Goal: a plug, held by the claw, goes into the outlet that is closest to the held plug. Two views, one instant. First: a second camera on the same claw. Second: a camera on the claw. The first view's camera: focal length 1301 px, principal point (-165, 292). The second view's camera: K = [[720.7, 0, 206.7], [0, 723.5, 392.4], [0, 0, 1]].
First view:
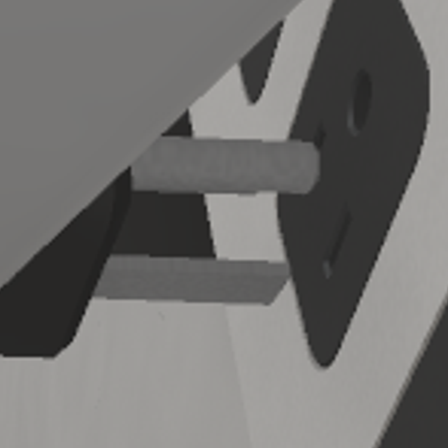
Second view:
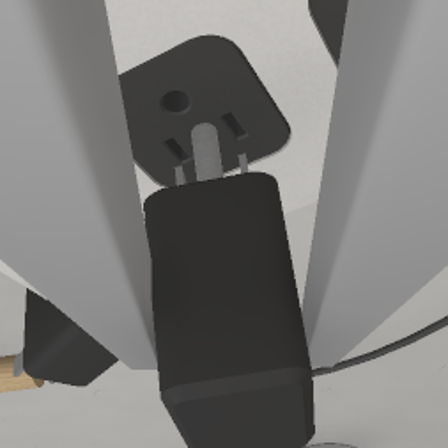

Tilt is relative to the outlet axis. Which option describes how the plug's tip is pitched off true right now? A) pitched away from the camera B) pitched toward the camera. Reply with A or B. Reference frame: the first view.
A

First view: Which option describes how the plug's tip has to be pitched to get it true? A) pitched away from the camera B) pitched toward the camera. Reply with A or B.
B

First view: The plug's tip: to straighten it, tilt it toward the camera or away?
Toward, by 2.8°.

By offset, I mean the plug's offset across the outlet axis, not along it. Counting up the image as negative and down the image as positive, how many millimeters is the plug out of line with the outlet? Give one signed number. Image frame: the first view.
+4.6 mm

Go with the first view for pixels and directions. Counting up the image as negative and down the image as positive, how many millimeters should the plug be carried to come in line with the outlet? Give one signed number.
-4.6 mm

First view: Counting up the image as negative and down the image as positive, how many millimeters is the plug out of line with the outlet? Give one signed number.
+4.6 mm

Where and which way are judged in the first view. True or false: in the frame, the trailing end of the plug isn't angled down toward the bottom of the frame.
False

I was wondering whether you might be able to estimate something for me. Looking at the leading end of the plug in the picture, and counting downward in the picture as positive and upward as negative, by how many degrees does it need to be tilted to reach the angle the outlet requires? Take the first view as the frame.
+2.4°

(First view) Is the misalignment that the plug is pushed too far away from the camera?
Yes

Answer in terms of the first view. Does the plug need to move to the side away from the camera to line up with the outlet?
No

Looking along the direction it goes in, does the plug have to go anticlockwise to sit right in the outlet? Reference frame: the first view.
Yes

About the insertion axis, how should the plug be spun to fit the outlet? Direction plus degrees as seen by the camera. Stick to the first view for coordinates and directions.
CCW 20.6°

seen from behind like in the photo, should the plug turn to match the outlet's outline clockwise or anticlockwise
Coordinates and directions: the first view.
anticlockwise
